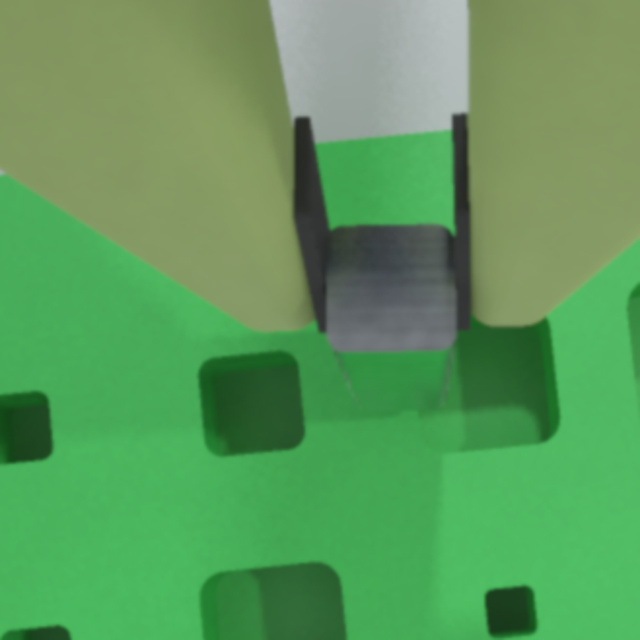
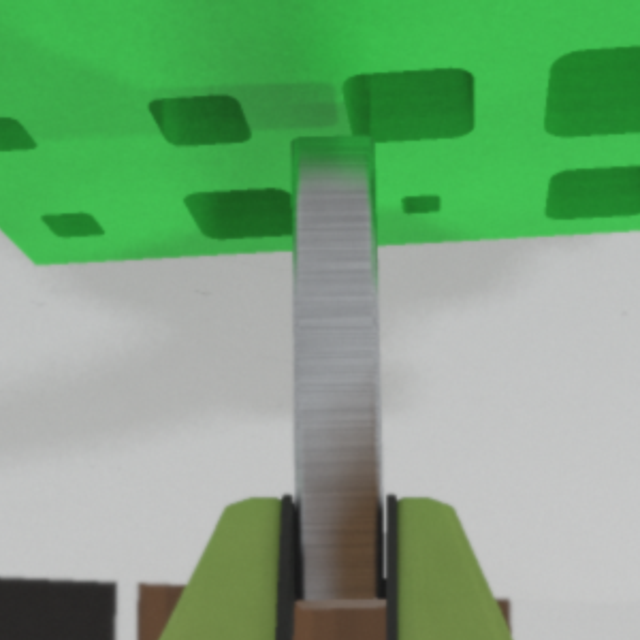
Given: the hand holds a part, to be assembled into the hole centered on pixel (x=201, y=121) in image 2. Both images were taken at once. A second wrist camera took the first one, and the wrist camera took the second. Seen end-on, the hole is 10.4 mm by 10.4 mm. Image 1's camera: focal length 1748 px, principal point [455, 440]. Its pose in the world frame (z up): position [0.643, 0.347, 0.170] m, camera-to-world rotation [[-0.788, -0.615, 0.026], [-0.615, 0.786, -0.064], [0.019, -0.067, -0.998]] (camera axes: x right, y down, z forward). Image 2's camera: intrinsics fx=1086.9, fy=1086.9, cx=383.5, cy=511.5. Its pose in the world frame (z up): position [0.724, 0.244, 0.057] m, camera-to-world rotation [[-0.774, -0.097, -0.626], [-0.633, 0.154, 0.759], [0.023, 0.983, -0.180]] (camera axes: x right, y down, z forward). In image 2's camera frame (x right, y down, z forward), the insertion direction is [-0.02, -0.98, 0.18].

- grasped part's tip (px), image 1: [400, 365]
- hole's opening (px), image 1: [251, 403]
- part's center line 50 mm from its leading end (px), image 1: [391, 287]
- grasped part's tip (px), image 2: [334, 157]
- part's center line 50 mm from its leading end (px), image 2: [341, 603]
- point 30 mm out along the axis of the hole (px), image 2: [199, 370]
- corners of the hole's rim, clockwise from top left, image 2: [143, 99], [236, 93], [255, 141], [169, 147]
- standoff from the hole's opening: 6.4 mm
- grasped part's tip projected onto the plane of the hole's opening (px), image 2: [333, 104]
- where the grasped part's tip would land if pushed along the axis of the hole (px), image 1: [400, 371]
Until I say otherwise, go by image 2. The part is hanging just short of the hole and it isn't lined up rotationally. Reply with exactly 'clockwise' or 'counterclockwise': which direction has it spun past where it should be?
clockwise
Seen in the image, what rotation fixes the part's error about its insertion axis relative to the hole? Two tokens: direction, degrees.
anticlockwise 5
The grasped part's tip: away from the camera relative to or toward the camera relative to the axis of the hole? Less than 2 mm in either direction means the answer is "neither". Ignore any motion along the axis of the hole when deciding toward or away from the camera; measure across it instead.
toward
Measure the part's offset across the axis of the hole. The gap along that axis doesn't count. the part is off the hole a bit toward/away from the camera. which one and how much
toward, 4.6 mm
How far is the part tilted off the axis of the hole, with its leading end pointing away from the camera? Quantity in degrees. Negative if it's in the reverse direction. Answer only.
0
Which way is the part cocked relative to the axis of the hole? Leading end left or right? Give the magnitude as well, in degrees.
0°
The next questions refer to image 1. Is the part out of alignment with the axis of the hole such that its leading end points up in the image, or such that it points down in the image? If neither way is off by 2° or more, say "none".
none
